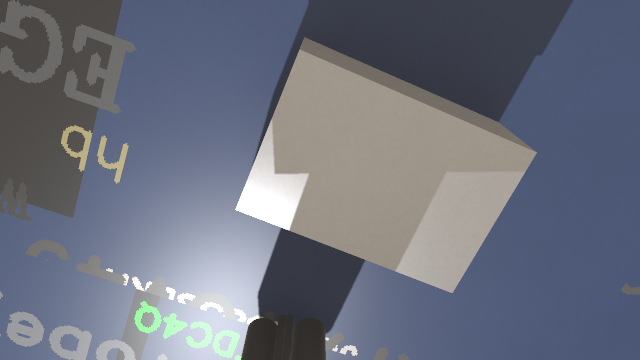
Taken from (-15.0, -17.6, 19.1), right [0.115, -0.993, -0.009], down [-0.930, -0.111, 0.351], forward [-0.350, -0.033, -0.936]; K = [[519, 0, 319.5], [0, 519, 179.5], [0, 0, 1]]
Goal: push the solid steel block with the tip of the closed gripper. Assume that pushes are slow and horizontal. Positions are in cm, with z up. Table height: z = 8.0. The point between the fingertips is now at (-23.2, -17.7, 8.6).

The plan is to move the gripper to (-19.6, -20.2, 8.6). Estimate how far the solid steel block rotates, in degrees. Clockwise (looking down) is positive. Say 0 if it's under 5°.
-29
